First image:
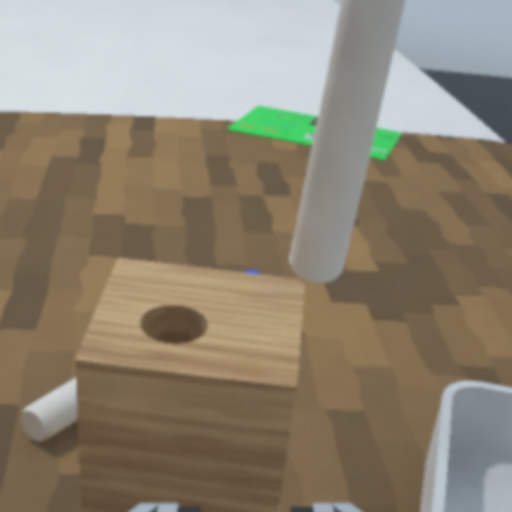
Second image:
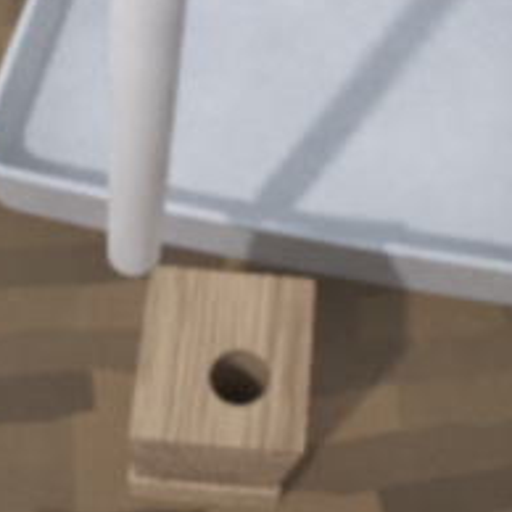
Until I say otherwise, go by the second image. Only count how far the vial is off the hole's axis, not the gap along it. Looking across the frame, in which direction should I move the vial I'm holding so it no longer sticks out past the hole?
To the right.
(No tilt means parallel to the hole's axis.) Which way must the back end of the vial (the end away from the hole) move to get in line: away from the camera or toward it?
Toward it
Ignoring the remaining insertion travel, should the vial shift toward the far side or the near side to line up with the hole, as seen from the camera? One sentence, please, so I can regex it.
It should shift toward the near side.
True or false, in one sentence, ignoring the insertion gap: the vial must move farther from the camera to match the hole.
False, it must not move farther from the camera.
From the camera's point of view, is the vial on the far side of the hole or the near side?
The far side
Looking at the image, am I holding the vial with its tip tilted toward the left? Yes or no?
Yes
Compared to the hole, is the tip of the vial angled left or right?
Left.
